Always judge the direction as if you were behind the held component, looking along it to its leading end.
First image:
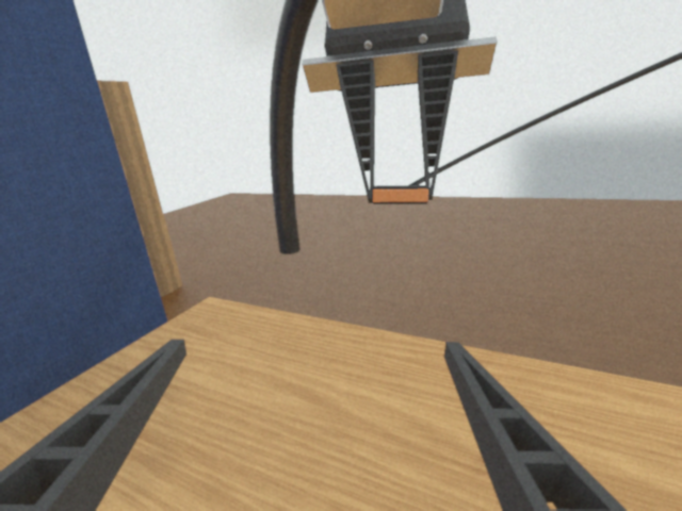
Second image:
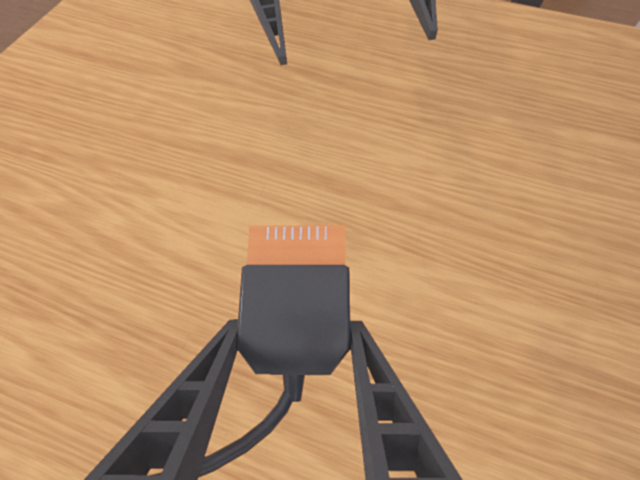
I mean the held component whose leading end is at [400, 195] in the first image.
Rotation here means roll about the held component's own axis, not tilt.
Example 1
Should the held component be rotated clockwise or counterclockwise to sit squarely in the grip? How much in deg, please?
3° clockwise
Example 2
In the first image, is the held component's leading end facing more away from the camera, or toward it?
Toward
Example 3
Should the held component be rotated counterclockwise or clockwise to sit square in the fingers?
Clockwise
